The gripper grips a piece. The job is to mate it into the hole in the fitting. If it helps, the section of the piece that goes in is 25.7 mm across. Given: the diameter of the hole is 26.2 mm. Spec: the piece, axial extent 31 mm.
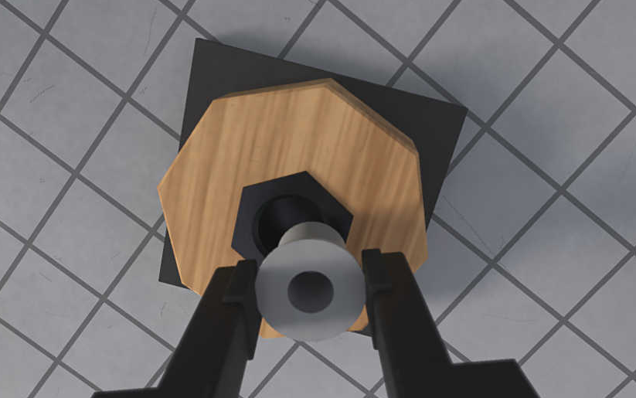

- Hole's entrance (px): (290, 232)
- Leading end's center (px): (312, 254)
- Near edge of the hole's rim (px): (299, 201)
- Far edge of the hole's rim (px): (282, 261)
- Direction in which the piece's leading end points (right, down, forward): [0.00, -0.27, 0.96]
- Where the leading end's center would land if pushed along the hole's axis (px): (313, 247)
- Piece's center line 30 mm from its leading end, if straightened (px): (302, 294)

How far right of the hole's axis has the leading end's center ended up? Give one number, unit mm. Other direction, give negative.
10.1

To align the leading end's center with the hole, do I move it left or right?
Left

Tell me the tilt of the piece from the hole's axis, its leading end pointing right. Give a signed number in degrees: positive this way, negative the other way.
-4.0

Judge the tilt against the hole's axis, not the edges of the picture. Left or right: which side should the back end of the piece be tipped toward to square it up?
Left

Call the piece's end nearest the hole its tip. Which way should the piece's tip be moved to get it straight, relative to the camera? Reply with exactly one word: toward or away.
toward

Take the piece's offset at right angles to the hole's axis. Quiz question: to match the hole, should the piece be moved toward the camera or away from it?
Toward it

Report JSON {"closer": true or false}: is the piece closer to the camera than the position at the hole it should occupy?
{"closer": false}
